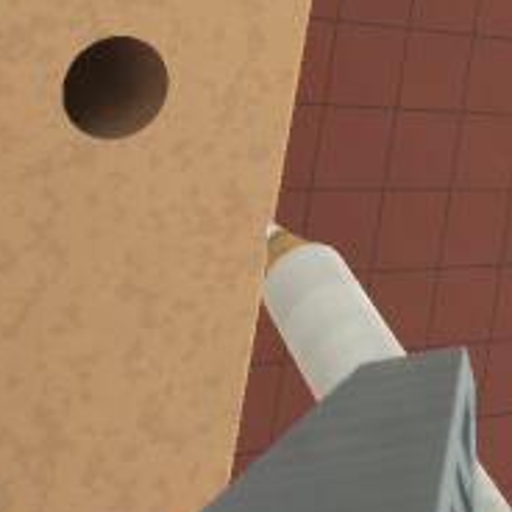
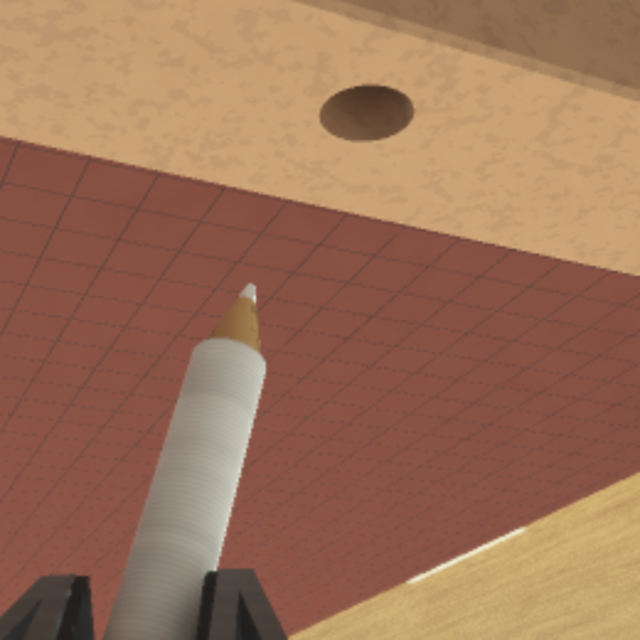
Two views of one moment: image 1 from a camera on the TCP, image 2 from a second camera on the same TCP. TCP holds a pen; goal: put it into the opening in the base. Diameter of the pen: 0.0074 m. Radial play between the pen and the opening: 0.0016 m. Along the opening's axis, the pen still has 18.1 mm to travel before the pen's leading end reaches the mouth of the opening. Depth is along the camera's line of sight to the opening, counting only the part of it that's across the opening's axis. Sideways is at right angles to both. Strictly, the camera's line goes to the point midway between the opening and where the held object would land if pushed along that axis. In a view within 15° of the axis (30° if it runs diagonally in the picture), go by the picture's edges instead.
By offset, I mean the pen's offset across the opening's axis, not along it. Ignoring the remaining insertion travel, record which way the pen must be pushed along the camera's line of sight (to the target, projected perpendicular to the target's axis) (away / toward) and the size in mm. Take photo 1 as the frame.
Toward, 12.8 mm
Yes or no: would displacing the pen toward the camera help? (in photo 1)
Yes
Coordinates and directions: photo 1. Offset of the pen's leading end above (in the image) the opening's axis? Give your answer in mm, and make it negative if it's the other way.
-5.5
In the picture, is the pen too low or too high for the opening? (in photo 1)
It's too low in the picture.
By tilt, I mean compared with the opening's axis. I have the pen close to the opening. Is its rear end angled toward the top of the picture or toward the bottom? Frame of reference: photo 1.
Bottom
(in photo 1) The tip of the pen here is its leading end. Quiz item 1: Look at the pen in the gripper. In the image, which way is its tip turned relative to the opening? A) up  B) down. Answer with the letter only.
A
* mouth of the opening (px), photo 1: [116, 87]
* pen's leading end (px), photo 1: [270, 226]
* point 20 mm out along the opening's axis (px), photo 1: [196, 121]
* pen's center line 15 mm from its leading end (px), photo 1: [325, 316]
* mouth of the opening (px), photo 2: [366, 114]
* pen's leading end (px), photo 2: [250, 285]
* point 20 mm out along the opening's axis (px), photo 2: [380, 276]
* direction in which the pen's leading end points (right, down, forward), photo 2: [0.19, -0.67, 0.72]
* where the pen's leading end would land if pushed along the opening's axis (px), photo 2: [250, 142]
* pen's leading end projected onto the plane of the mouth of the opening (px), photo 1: [193, 186]
